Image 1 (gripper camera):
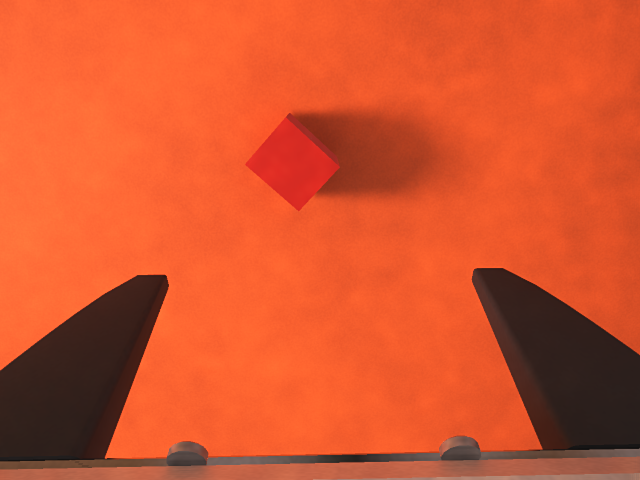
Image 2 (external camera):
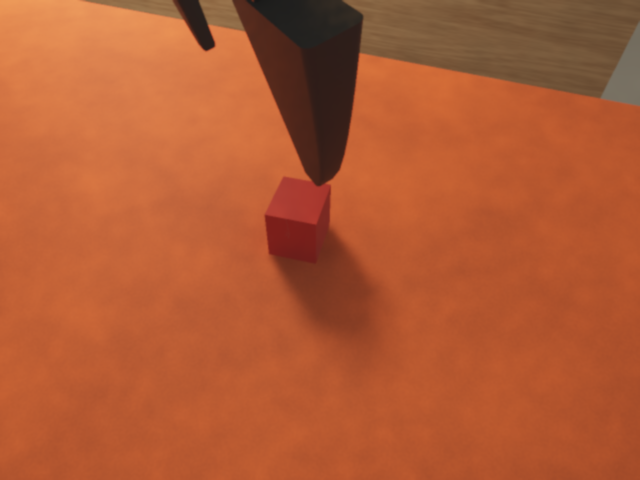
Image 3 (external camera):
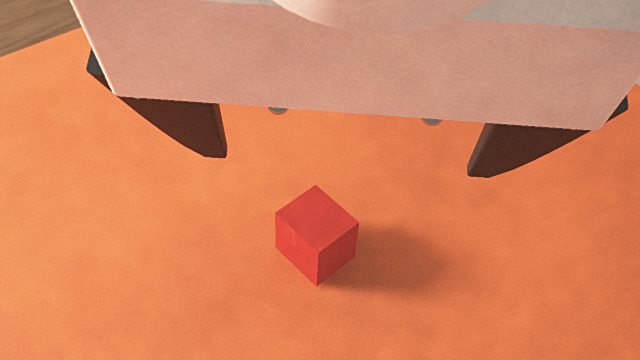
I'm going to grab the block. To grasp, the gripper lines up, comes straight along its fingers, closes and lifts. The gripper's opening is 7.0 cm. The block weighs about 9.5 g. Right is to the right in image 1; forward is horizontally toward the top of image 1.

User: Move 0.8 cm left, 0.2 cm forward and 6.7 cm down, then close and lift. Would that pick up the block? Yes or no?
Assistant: No

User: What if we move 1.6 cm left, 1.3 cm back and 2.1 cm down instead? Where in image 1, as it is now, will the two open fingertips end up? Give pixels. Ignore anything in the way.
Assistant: [136, 292] and [386, 287]

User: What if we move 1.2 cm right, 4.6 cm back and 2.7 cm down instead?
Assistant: [246, 378] and [468, 374]

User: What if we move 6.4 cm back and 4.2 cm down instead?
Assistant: [221, 397] and [417, 393]

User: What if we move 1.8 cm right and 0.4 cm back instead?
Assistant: [246, 295] and [547, 289]

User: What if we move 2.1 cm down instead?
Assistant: [191, 249] and [448, 244]

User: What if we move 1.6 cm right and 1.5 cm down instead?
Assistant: [246, 257] and [515, 251]
